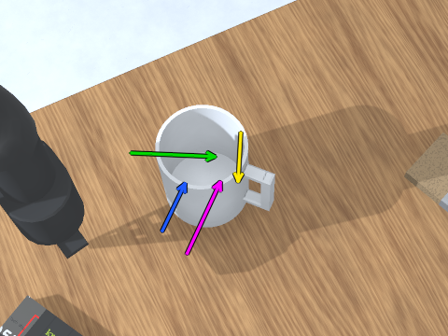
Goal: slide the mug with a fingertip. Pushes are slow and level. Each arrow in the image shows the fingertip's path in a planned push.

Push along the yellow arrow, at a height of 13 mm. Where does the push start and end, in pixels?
From (240, 132) to (238, 181)

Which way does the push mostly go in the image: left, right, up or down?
down

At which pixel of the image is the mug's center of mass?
(210, 173)

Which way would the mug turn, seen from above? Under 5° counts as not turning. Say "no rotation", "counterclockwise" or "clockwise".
clockwise
